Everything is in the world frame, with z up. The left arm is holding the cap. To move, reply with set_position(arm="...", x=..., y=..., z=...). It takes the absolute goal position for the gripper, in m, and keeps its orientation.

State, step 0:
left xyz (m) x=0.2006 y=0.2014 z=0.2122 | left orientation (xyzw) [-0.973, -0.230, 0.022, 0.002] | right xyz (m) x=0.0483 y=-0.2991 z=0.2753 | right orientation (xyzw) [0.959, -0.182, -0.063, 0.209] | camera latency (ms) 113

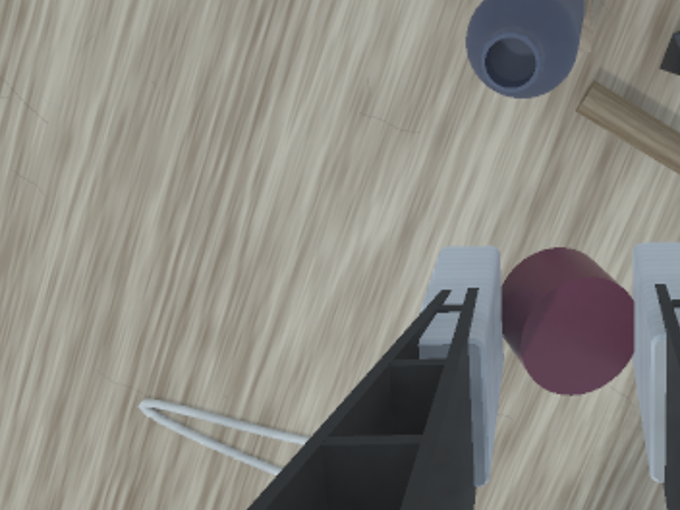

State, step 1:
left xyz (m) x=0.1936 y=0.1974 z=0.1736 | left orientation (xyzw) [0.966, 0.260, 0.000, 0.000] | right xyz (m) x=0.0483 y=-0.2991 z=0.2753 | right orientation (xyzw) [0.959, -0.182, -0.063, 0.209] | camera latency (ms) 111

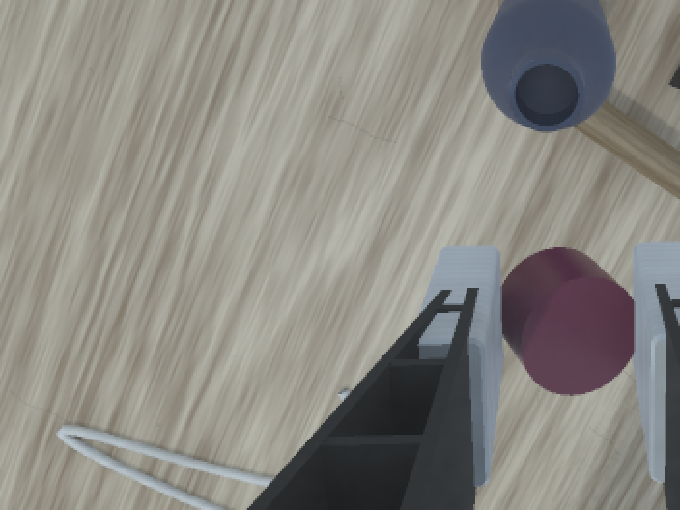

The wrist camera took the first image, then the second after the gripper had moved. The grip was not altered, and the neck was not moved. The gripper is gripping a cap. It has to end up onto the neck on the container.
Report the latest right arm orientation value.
[0.959, -0.182, -0.063, 0.209]

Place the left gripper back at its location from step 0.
set_position(arm="left", x=0.2006, y=0.2014, z=0.2122)
